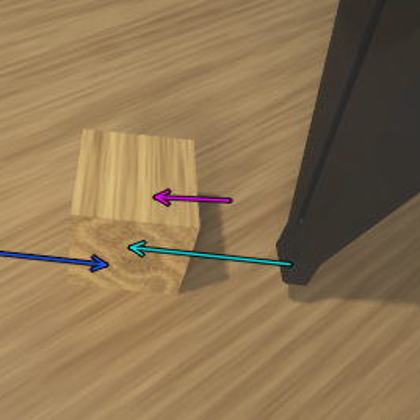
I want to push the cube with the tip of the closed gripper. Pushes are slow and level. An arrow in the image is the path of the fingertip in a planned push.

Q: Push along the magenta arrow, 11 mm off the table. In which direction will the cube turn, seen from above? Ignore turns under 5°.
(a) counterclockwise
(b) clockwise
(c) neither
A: a
